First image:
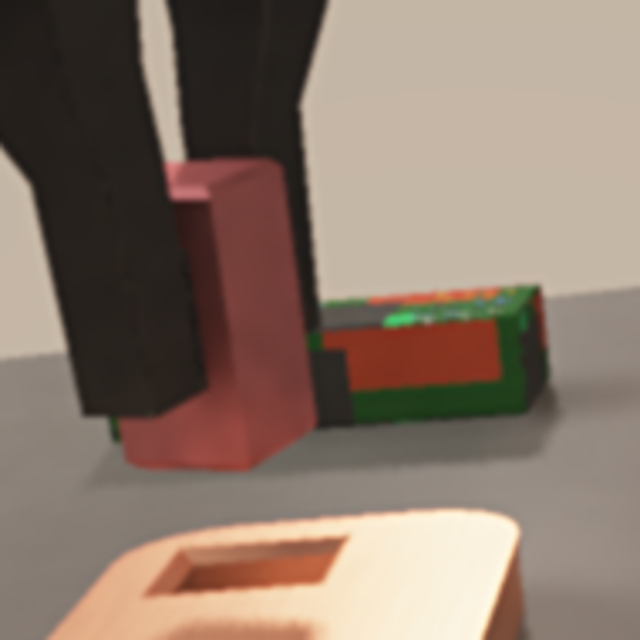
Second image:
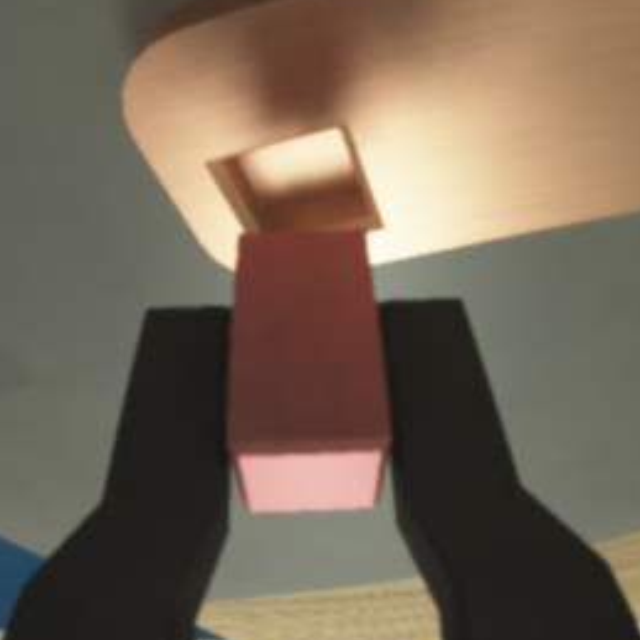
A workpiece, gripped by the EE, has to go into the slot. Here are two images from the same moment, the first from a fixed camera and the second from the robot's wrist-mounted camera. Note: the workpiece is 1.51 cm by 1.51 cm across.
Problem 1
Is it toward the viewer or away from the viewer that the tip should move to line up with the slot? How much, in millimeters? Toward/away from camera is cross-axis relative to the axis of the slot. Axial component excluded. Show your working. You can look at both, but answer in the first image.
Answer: The first image: tip at (223, 451), slot at (249, 565)
The second image: tip at (303, 268), slot at (298, 196)
Let g be the gap along the axis, d the offset away from the first image's camera, and s the offset to the right in the first image
s ≈ -1.0 mm
In the first image it looks 12.3 mm out along the axis: 0.97 g + 0.26 d = 12.3
In the second image it looks 0.9 mm across the axis (right is positive): -0.82 d - 0.57 s = 0.9
Solving: g = 12.8 mm, d = -0.4 mm
Final answer: 0.4 mm away
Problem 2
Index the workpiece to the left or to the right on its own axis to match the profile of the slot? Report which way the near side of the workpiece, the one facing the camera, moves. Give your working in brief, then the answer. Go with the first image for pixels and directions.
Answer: Across its tip, its midline runs from (170, 450) to (277, 452)
Matched to the slot, that would run from (163, 456) to (283, 447)
So it's rolled about 18° to the left
Final answer: Right
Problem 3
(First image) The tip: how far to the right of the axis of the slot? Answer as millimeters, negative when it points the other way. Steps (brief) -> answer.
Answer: Tip at (223, 451), slot at (249, 565)
Gap along the axis ≈ 12.9 mm
Pushed straight in, it lands at (240, 567)
Its miss has a component of 9.0 px to the left
Scale that way ≈ 9.21 px/mm
Offset = 9.0 / 9.21 = 1.0 mm
Final answer: -1.0
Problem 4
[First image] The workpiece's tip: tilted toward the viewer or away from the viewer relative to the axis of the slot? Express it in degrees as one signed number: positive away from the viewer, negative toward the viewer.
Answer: 3
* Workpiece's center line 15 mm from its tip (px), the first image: (202, 313)
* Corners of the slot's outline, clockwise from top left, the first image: (191, 550), (335, 539), (310, 581), (158, 592)
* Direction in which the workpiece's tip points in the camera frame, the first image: [0.11, 0.90, 0.42]
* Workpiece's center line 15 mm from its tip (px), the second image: (306, 367)
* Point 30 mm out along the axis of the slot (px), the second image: (291, 382)
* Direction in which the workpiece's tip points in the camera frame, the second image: [-0.06, -0.78, 0.63]
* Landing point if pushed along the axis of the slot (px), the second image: (305, 199)
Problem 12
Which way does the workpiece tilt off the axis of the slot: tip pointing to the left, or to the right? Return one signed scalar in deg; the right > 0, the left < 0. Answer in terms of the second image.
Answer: -3
